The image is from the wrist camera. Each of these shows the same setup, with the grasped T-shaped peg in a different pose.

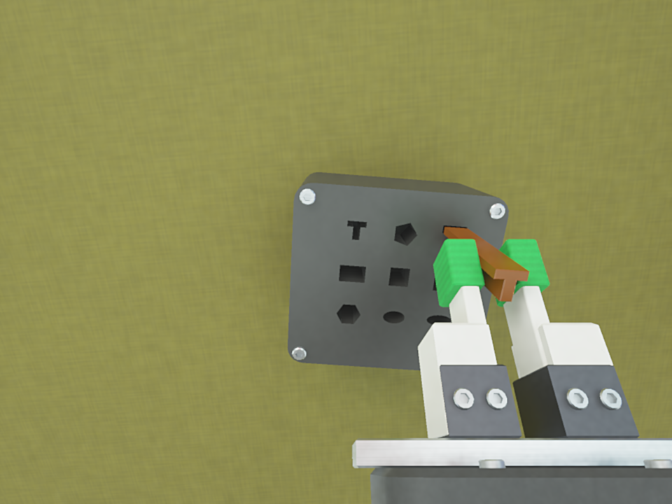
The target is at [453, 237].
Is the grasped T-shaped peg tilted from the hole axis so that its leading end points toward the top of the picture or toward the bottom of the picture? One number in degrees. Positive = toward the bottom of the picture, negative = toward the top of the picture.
0

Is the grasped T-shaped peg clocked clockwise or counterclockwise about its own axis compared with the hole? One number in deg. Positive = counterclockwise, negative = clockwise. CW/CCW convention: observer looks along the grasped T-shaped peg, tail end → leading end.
0

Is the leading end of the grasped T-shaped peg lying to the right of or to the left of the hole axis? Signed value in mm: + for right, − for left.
0
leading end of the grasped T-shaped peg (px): [454, 238]

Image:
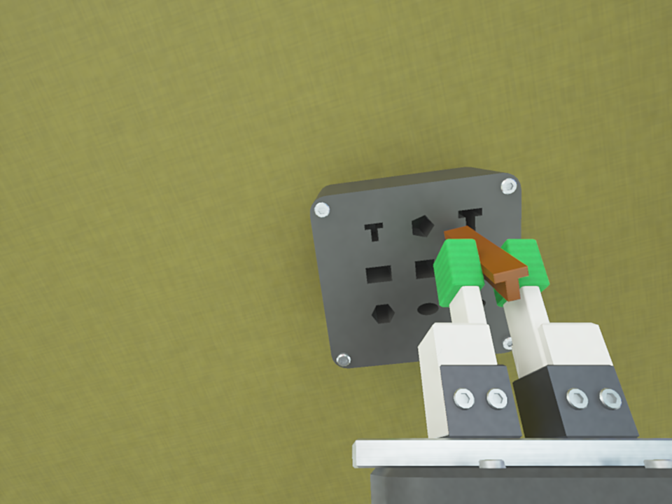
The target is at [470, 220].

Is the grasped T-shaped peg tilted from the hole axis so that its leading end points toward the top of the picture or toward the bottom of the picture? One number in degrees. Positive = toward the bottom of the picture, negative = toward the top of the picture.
-1

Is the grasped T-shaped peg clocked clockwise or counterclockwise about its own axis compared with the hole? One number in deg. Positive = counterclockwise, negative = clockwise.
+7

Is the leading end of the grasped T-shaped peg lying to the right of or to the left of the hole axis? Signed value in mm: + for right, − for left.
-6
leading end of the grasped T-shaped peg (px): [457, 239]

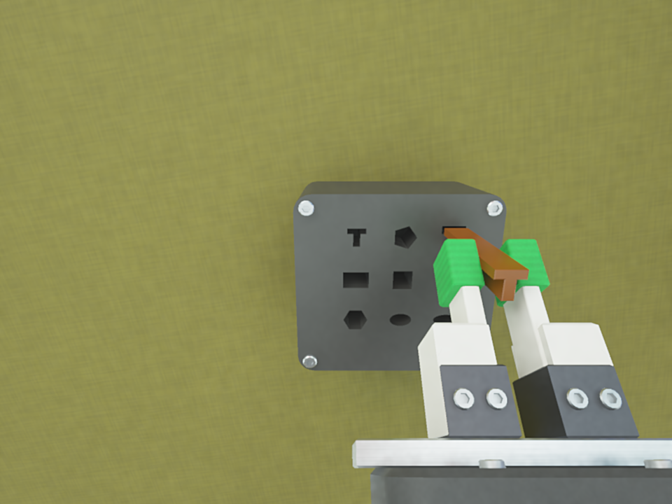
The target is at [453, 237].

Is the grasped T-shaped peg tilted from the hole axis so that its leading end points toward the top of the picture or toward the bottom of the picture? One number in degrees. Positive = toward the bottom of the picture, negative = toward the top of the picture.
0

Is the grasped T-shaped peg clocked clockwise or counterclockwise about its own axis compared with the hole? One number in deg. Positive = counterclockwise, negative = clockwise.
0

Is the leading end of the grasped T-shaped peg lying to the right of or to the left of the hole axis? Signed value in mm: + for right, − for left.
0
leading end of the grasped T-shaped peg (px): [455, 239]

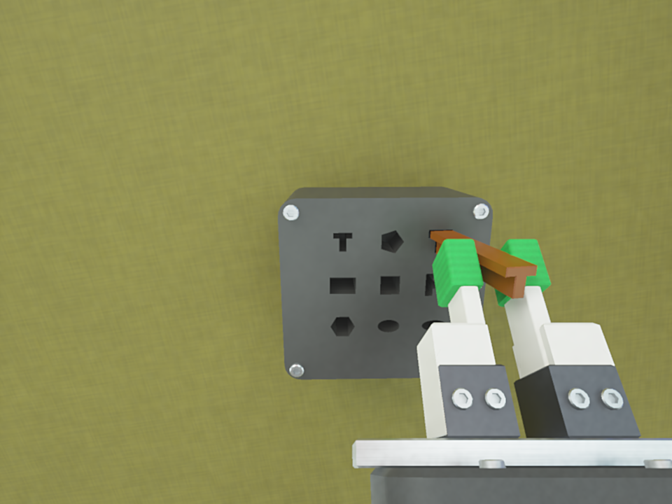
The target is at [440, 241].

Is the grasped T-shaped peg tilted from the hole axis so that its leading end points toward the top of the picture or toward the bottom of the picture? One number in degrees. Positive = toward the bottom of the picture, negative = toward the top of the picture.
0

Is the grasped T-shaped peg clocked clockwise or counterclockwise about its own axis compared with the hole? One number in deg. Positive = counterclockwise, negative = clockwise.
0

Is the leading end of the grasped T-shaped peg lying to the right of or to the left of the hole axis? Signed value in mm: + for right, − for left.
0
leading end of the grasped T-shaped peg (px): [440, 242]

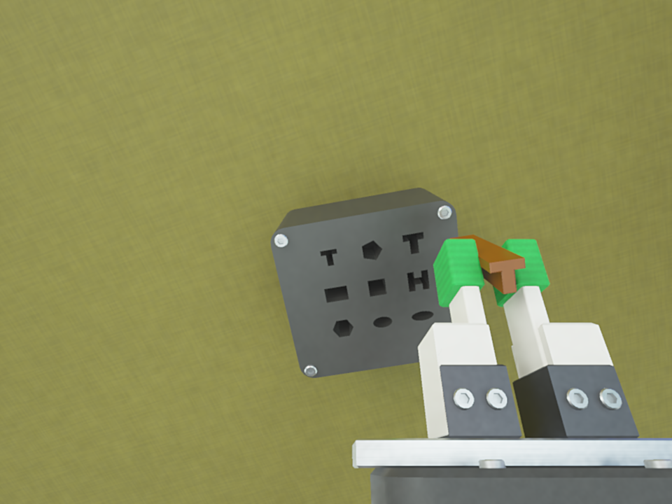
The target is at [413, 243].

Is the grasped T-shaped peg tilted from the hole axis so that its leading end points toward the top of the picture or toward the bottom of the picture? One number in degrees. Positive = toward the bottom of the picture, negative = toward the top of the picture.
+7

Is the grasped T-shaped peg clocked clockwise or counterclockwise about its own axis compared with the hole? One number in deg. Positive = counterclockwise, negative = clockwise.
0

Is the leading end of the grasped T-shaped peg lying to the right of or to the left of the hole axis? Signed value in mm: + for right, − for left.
+15
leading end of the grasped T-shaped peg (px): [462, 247]

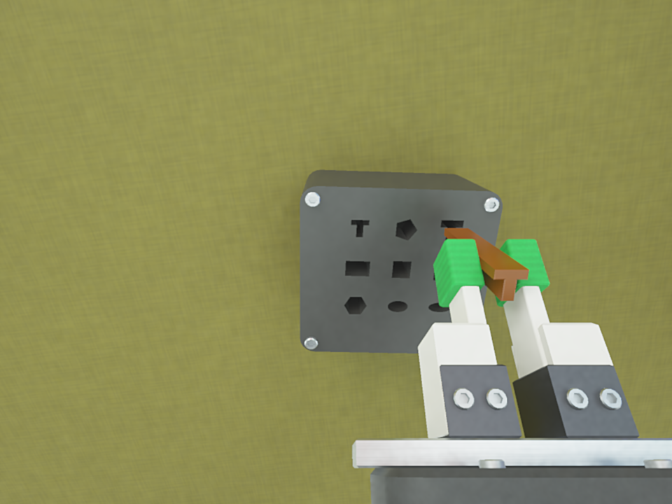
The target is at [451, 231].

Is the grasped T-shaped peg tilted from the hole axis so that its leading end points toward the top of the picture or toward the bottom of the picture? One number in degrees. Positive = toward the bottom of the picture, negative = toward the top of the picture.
+4

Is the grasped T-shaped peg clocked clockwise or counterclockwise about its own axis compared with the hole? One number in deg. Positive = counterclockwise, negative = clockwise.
+2

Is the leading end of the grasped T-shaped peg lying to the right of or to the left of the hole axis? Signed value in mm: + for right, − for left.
-2
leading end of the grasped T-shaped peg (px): [455, 239]

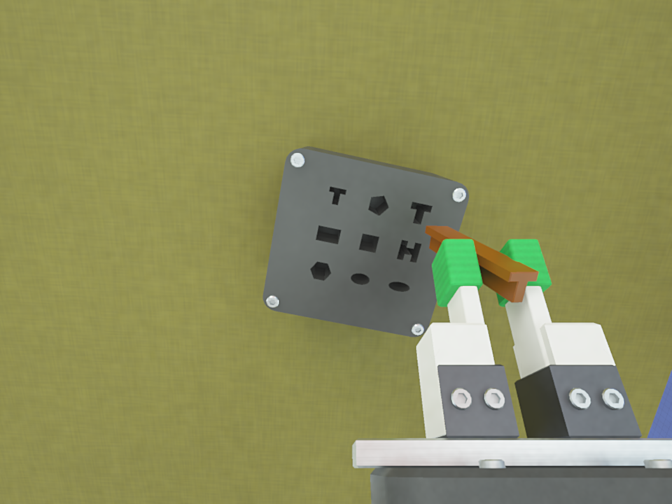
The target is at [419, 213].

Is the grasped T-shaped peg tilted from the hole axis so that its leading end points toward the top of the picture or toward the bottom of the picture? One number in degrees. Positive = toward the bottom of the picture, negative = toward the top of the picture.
-2

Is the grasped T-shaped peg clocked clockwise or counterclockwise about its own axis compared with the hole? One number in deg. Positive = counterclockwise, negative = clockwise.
+7

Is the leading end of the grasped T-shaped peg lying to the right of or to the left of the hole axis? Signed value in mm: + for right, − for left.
0
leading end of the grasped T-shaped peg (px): [434, 237]

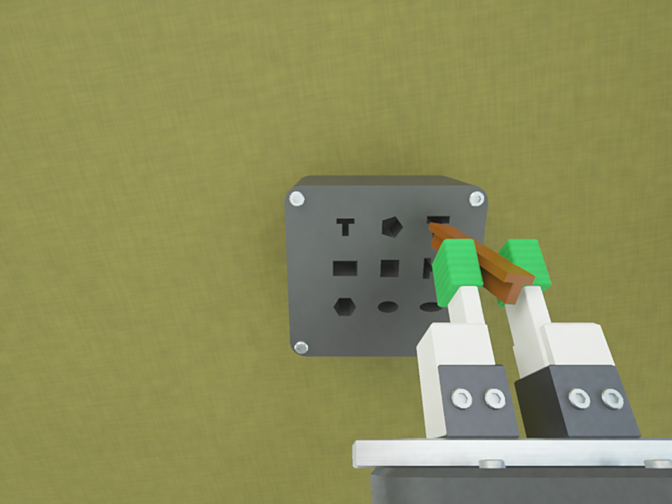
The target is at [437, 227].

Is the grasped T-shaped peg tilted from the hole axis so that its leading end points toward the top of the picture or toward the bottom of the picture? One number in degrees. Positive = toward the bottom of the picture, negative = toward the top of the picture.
-4

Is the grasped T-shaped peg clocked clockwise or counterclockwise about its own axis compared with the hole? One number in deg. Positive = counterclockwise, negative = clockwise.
-11

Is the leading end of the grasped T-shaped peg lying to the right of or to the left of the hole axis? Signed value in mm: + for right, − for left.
-3
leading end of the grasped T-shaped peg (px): [437, 234]
